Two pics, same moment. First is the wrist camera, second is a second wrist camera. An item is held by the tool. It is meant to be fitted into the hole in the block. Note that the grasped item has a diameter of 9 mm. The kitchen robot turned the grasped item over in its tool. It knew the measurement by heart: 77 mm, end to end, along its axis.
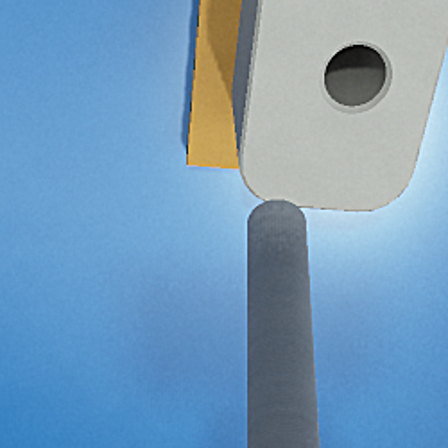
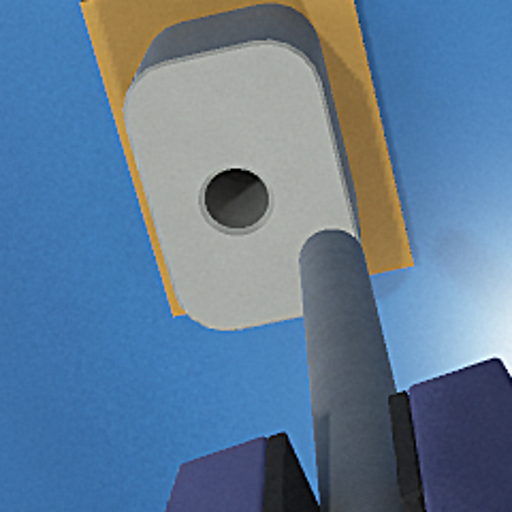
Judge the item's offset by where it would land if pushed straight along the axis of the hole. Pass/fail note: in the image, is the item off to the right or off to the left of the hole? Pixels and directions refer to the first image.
Off to the left
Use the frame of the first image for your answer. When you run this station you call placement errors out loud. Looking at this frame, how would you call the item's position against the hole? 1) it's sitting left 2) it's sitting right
1
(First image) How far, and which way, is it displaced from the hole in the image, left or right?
17.5 mm left
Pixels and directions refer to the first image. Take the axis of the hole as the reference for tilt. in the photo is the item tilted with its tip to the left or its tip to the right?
right
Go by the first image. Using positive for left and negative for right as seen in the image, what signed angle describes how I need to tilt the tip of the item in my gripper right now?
4°
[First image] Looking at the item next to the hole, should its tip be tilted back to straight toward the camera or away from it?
Its tip should be tilted back away from the camera.
